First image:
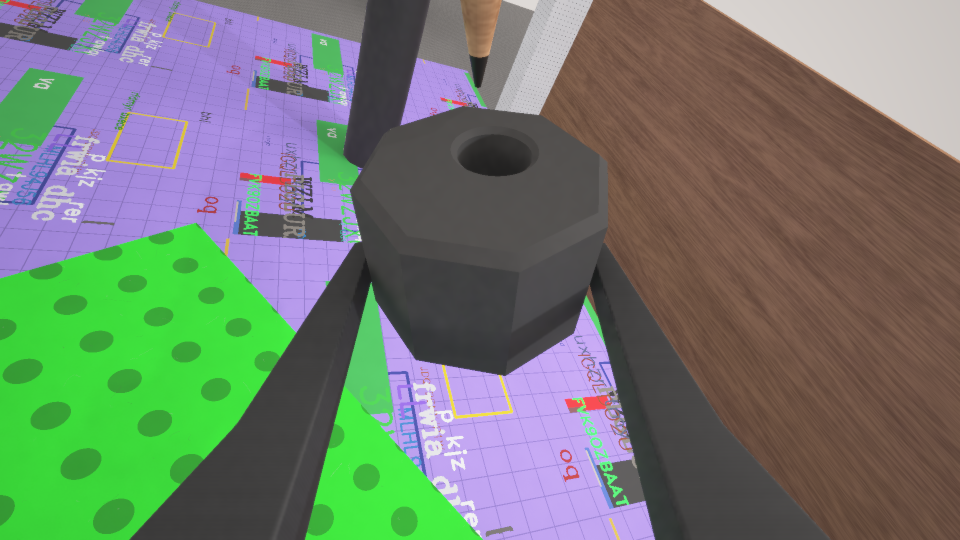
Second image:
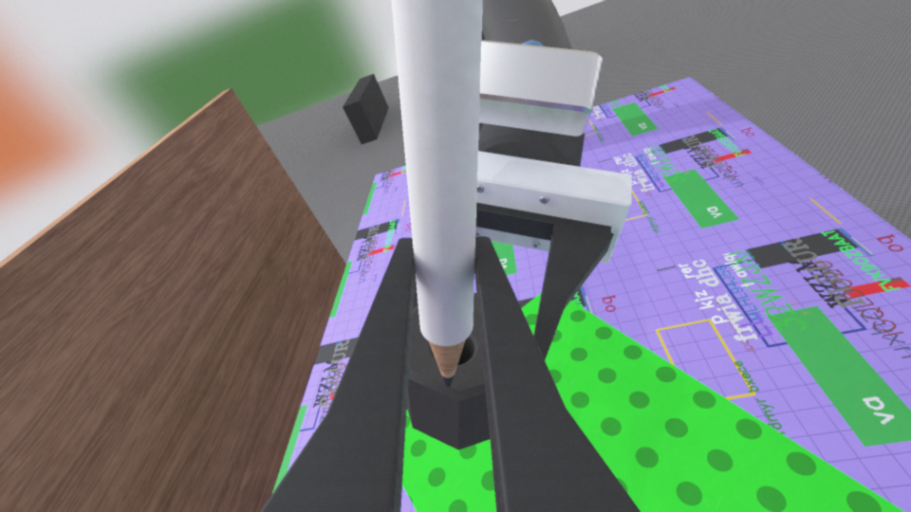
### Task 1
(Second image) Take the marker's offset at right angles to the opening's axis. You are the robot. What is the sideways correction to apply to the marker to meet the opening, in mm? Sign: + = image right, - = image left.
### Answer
+1.8 mm
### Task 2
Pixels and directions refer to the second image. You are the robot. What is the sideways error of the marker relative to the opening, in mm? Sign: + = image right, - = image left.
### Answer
-1.8 mm
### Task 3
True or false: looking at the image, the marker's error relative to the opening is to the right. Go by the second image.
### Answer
False
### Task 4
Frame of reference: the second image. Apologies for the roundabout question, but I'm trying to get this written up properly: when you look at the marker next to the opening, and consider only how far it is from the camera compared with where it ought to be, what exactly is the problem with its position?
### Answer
It's too close to the camera
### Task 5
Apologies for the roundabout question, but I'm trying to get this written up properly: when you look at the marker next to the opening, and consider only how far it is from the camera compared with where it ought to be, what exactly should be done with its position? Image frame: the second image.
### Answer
Move it farther from the camera
